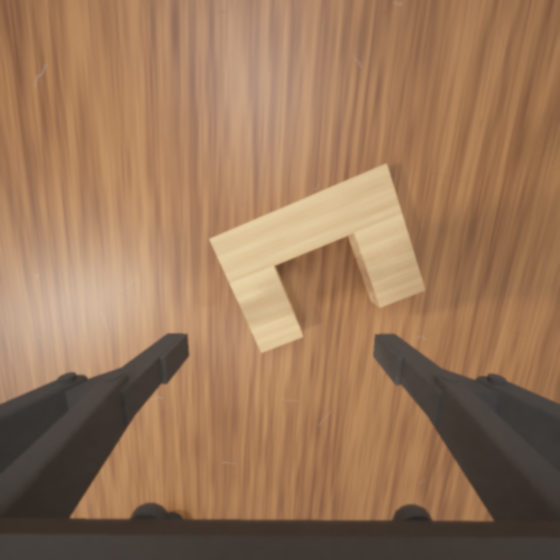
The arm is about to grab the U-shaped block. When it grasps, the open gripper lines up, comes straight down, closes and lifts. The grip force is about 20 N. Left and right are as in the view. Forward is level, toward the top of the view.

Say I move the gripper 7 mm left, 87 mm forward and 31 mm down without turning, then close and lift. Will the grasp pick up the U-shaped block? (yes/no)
no

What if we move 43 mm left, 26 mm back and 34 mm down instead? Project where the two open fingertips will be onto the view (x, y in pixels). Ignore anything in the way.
(148, 357) and (287, 357)

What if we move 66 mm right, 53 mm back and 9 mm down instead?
(311, 419) and (470, 420)
